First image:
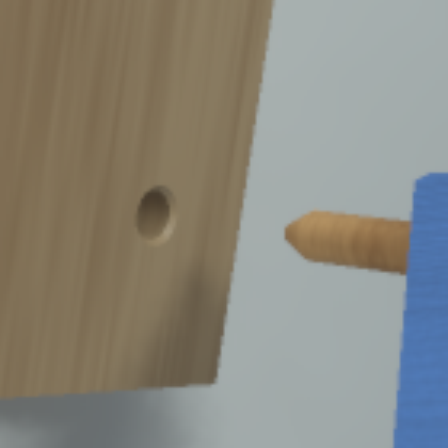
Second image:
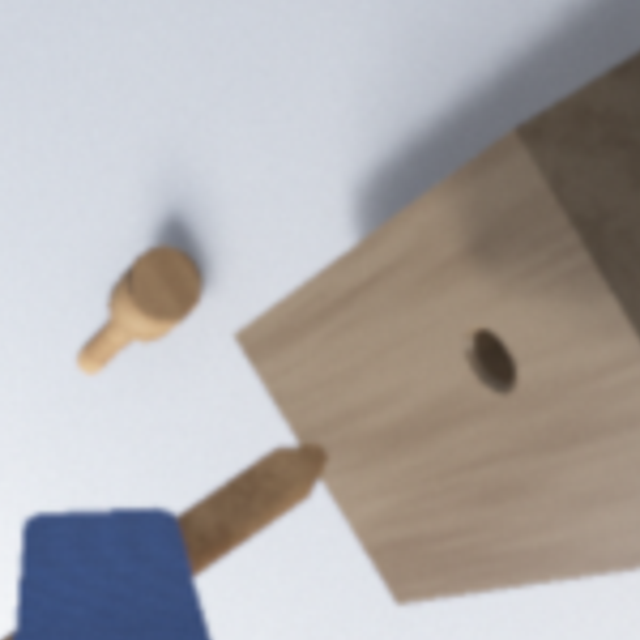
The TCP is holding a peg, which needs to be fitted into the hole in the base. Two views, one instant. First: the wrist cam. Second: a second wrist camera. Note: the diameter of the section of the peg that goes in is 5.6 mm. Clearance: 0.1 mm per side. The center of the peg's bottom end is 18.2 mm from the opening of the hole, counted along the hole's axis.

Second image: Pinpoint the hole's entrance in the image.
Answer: (489, 360)
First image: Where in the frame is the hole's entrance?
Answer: (157, 216)
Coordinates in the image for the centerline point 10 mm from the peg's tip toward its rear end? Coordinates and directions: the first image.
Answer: (363, 242)
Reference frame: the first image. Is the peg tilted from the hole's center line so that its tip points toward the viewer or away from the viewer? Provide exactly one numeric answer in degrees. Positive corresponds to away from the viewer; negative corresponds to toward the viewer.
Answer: 3
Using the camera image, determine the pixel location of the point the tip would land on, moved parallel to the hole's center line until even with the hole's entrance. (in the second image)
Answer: (478, 352)
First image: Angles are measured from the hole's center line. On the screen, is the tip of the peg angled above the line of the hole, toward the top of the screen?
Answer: No
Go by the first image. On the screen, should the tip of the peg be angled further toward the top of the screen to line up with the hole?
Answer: Yes
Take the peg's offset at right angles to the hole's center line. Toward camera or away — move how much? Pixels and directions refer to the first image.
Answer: 1.1 mm toward the camera.
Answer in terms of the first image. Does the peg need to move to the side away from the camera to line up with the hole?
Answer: No
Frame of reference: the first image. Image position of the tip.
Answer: (289, 232)
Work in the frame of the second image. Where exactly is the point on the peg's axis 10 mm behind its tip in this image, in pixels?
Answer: (233, 513)
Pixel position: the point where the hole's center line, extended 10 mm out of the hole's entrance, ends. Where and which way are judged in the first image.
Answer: (224, 229)
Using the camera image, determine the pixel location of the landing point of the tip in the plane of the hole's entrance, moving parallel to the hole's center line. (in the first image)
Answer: (164, 208)
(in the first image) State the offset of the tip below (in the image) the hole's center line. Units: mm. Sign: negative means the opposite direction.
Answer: -1.0
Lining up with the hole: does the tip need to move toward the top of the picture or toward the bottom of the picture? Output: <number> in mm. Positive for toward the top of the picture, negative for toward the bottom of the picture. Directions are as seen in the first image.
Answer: -1.0
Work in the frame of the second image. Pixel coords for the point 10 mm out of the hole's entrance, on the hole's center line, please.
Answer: (403, 415)
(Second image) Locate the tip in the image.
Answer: (321, 452)
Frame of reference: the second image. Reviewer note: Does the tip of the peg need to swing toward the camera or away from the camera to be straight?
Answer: The tip needs to swing 3° away from the camera.
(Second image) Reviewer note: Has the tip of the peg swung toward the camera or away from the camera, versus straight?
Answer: The tip has swung 3° toward the camera.
